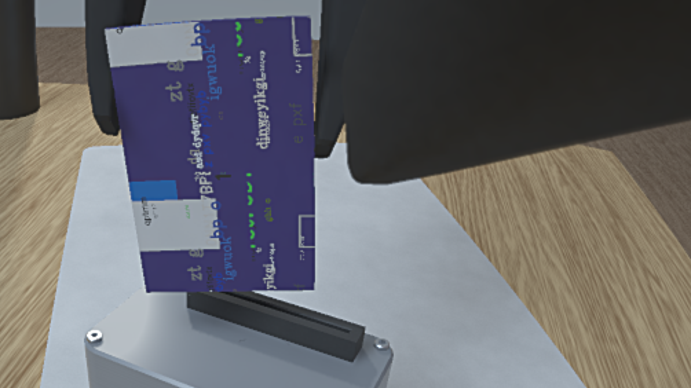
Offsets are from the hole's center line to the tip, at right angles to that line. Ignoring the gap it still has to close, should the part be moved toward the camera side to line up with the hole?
No
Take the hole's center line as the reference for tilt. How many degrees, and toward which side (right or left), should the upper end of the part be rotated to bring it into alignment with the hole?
5° to the right
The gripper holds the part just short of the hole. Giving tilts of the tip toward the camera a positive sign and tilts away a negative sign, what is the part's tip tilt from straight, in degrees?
-3°
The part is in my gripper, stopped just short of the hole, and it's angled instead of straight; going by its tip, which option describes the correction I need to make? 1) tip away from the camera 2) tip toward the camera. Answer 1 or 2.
2
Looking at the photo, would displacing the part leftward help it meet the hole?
No
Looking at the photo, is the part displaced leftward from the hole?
Yes
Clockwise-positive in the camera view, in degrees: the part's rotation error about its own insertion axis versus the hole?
-24°
